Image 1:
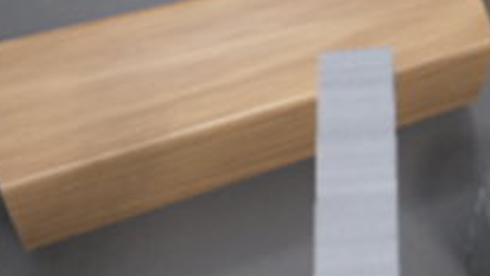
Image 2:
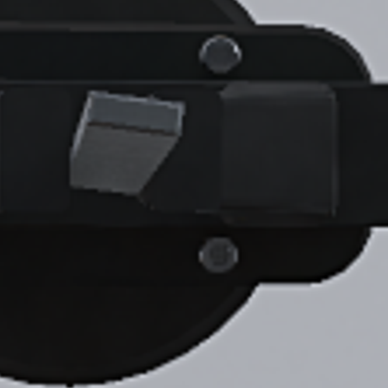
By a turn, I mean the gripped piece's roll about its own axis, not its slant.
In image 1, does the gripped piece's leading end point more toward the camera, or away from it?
Away
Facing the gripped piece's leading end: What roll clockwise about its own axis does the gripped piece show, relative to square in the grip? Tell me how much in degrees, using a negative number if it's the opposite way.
+8
